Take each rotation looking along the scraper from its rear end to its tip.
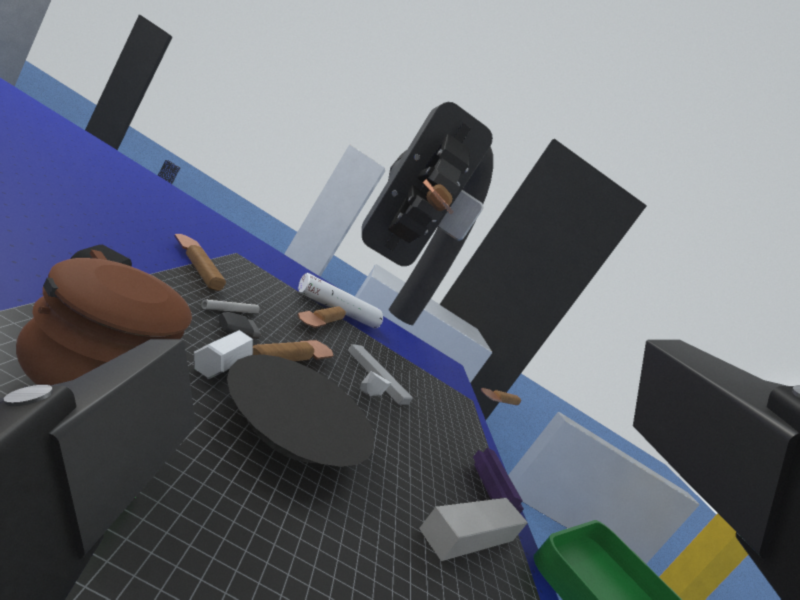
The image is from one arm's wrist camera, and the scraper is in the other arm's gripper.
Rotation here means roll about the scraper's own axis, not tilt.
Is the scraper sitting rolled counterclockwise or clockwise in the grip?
counterclockwise
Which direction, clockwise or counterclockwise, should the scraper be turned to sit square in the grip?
clockwise
